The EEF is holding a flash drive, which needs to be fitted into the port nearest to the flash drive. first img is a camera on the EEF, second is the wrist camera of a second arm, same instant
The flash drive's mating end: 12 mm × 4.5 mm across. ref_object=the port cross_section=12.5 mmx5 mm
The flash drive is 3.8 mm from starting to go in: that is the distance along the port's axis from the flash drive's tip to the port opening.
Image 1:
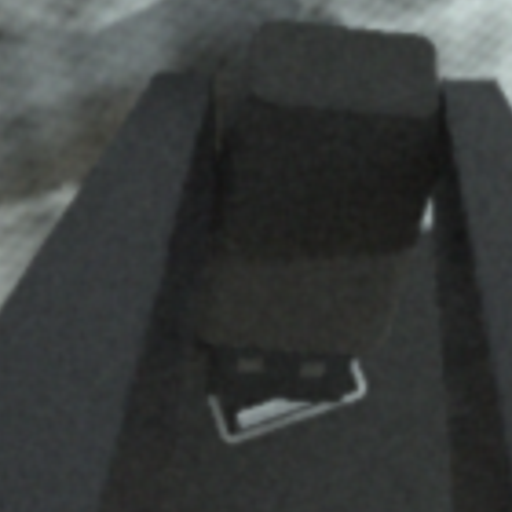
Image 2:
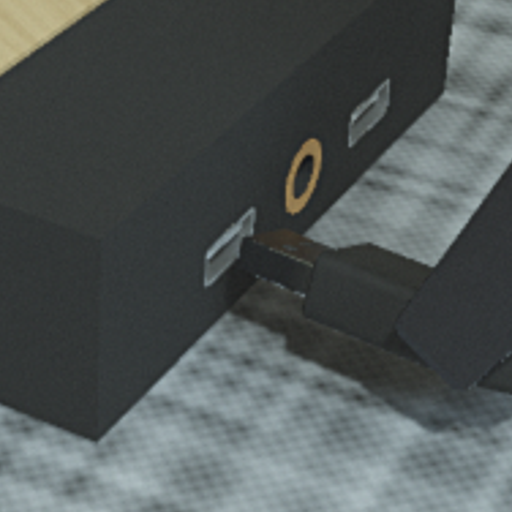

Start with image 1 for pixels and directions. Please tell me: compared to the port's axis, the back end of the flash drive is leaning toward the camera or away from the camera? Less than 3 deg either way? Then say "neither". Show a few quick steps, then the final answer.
Leading end at (275, 378)
30 mm back along its center line: (322, 172)
If it were straight, that would be at (285, 178)
The difference has a component of 8.5 px away from the camera
At about 11.05 px/mm, that's 8.5 / 11.05 = 0.8 mm
Its back end leans asin(0.8 / 30) = 2° that way, so its leading end points toward the camera
Final answer: neither

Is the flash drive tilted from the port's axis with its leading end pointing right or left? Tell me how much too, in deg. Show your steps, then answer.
Leading end at (275, 378)
30 mm back along its center line: (322, 172)
If it were straight, that would be at (285, 178)
The difference has a component of 36.3 px right
At about 13.2 px/mm, that's 36.3 / 13.2 = 2.8 mm
Its back end leans asin(2.8 / 30) = 5° that way, so its leading end points left
Final answer: Left, 5 deg

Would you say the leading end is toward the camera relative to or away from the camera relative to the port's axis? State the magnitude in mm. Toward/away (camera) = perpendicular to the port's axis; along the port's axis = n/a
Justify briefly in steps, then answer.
Image 1: leading end at (275, 378), port at (287, 389)
Image 2: leading end at (259, 247), port at (229, 247)
Let g be the gap along the axis, d the offset away from image 1's camera, and s the offset to the right in image 1
s ≈ -1.1 mm
In image 1 it looks 0.9 mm out along the axis: 0.47 g + 0.88 d + 0.01 s = 0.9
In image 2 it looks 3.9 mm out along the axis: 0.93 g + 0.1 d - 0.37 s = 3.9
Solving: g = 3.9 mm, d = -1.0 mm
Final answer: Toward, 1.0 mm

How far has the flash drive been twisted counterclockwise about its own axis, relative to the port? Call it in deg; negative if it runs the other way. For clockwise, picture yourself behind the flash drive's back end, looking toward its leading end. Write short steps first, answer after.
Across its leading end, its midline runs from (206, 373) to (342, 382)
Matched to the port, that would run from (209, 397) to (337, 359)
So it's rolled about 22° clockwise
Final answer: -22

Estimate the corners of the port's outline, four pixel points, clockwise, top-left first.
(212, 388), (342, 343), (360, 390), (229, 438)

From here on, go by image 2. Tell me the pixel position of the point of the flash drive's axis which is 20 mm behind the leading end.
(387, 299)

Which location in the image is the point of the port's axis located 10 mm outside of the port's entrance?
(295, 269)

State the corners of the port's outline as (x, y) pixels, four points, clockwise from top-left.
(207, 253), (252, 210), (250, 241), (206, 283)

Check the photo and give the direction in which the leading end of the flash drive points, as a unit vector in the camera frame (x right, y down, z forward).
[-0.81, -0.33, 0.48]

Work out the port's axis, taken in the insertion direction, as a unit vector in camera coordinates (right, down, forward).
[-0.86, -0.30, 0.41]

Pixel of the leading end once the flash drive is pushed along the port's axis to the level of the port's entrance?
(234, 239)

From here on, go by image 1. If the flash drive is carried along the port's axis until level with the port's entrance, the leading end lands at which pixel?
(273, 399)

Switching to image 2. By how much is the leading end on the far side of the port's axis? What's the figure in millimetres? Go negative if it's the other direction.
0.9

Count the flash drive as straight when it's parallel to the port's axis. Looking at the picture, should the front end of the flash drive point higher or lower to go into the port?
lower
